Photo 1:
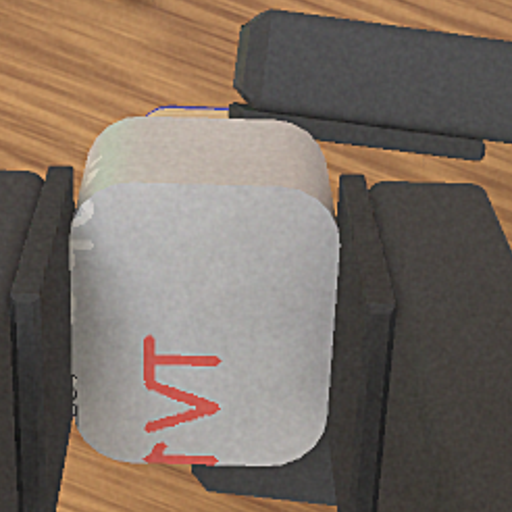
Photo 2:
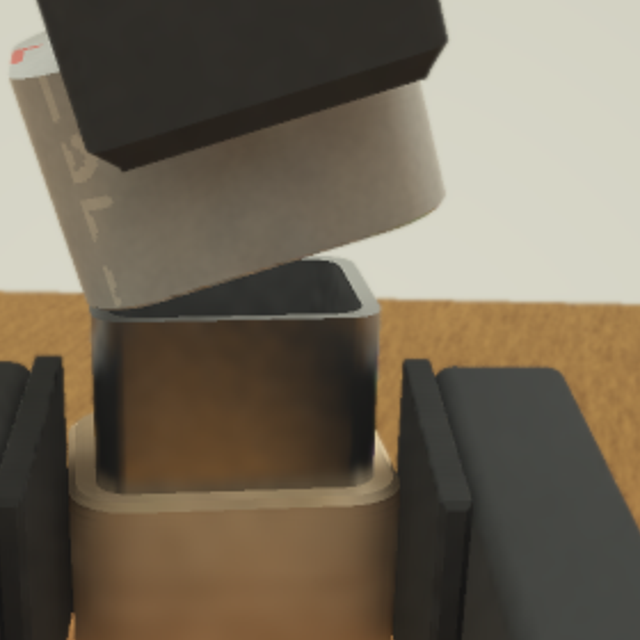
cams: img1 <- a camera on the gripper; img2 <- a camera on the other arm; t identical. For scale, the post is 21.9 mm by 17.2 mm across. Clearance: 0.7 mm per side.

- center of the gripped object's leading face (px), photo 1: [204, 251]
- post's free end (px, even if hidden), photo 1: [204, 265]
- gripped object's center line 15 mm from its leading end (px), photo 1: [202, 320]
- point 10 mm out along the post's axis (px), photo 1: [203, 280]
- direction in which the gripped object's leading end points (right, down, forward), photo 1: [0.01, -0.45, 0.89]
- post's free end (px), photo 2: [229, 286]
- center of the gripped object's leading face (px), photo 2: [256, 227]
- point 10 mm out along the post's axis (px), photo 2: [229, 158]
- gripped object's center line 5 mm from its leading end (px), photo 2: [238, 165]
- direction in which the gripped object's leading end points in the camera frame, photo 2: [0.27, 0.86, 0.44]
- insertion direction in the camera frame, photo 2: [-0.01, 0.91, 0.42]
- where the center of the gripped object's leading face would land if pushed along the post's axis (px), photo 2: [256, 286]
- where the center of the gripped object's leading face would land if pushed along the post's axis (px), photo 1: [204, 244]
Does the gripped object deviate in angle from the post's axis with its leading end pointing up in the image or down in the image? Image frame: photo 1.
up
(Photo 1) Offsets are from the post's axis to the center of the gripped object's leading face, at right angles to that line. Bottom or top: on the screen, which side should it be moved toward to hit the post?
bottom
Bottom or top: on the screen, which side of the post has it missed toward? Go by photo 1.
top
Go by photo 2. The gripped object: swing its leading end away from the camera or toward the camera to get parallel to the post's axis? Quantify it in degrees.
toward, 2 deg
